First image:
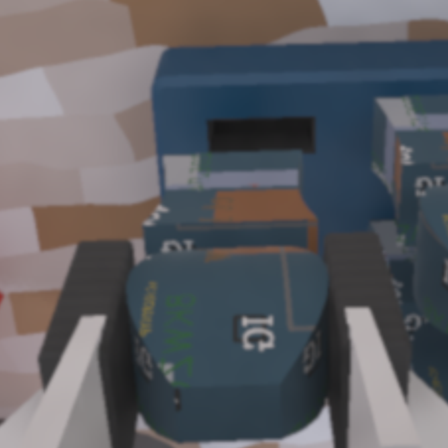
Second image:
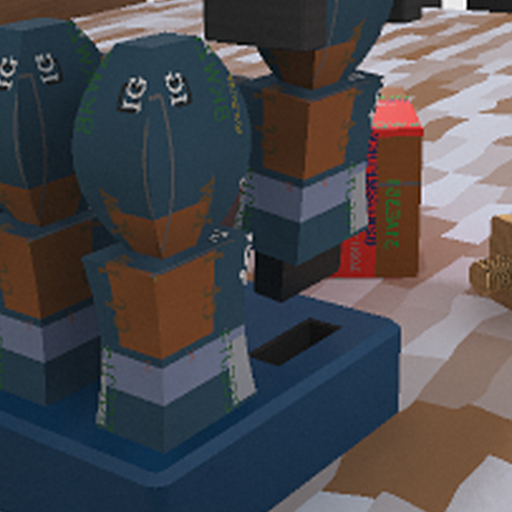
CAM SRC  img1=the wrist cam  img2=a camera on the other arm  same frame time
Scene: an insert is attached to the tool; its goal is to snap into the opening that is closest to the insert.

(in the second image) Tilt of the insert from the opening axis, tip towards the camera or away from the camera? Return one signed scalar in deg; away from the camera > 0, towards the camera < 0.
+4
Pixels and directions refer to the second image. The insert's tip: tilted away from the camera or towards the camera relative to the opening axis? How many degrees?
Away, 4°
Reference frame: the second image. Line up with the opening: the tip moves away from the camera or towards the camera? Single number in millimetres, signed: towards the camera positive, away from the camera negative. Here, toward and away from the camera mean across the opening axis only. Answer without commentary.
+7
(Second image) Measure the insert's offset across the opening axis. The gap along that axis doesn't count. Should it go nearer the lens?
Yes
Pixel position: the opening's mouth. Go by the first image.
(261, 136)
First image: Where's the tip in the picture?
(234, 173)
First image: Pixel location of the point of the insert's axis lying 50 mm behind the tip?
(231, 278)
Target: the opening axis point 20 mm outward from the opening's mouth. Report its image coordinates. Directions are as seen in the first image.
(263, 174)
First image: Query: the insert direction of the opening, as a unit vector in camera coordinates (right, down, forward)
[-0.03, -0.47, 0.88]
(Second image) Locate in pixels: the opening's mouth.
(294, 340)
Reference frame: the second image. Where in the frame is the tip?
(297, 282)
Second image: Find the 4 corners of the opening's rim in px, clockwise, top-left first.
(248, 355), (310, 319), (338, 327), (278, 364)
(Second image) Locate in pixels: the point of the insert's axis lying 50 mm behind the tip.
(314, 67)
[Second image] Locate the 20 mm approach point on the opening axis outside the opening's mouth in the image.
(294, 258)
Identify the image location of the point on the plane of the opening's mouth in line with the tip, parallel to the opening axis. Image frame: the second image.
(297, 327)
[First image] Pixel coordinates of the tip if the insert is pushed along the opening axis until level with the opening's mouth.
(235, 152)
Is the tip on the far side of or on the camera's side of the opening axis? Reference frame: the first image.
Far side
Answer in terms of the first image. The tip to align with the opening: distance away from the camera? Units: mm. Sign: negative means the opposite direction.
-4
